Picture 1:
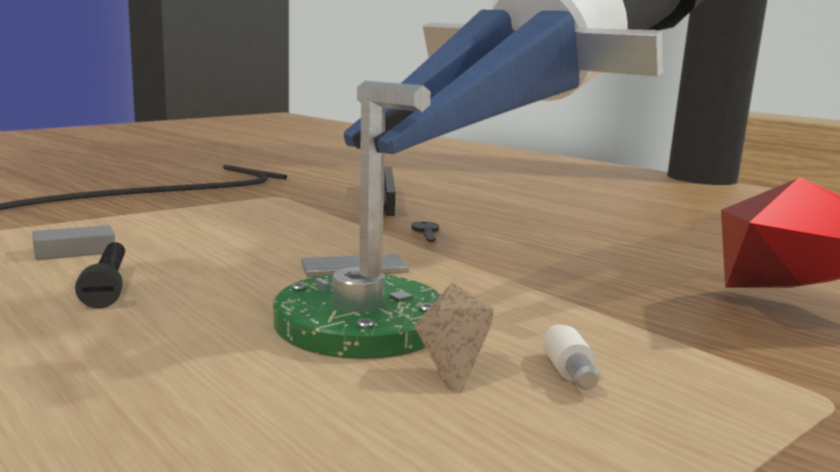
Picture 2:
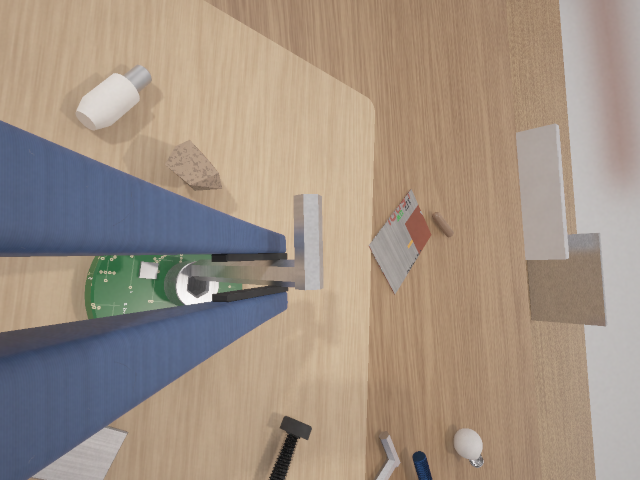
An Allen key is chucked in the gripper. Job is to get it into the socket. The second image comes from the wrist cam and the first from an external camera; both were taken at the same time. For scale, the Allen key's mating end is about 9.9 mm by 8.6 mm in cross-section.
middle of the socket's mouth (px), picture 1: (358, 274)
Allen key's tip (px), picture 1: (370, 275)
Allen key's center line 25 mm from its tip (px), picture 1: (371, 217)
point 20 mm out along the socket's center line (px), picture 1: (359, 229)
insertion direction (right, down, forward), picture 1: [-0.05, 0.96, 0.26]
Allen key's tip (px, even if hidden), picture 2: (199, 269)
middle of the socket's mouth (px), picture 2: (198, 284)
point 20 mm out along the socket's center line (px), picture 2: (220, 285)
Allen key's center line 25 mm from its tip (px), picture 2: (228, 271)
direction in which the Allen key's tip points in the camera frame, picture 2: [-0.71, 0.04, 0.71]
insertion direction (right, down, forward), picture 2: [-0.71, 0.06, 0.71]
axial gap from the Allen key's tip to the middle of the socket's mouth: 1.7 mm
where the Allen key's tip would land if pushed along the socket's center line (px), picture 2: (197, 269)
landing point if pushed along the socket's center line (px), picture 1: (370, 278)

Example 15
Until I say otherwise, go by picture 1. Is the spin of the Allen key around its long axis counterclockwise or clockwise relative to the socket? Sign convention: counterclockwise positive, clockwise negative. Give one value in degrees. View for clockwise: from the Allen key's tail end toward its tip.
8

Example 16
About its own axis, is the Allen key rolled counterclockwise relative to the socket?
yes

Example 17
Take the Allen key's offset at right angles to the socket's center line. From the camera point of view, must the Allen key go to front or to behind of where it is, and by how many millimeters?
To behind, 4.8 mm

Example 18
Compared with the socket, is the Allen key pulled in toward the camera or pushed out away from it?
Pulled in

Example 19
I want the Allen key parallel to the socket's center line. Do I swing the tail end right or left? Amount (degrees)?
1 degree right

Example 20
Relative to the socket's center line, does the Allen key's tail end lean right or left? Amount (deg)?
1 degree left

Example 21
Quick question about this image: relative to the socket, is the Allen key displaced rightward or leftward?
It's displaced rightward.

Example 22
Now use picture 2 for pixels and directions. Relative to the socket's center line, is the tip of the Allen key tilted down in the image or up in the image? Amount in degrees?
1 degree up
